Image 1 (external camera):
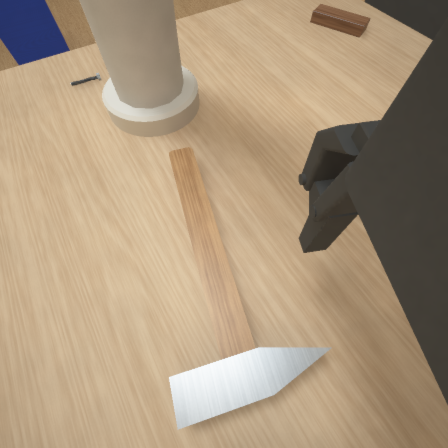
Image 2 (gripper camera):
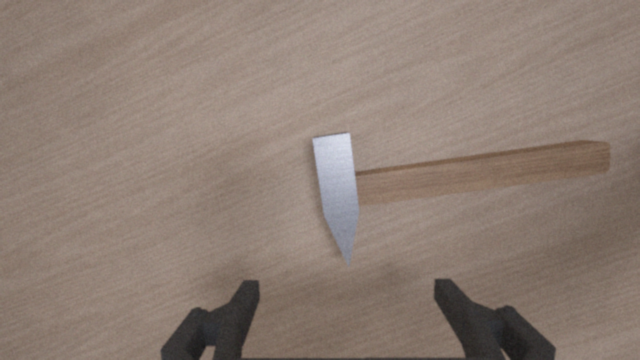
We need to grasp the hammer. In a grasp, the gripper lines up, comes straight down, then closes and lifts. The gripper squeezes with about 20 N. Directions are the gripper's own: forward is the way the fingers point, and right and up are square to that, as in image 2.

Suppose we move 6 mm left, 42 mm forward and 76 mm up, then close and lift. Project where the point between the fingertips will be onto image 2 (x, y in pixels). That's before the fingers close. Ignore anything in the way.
(331, 135)

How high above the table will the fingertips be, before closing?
18 mm

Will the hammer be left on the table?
No
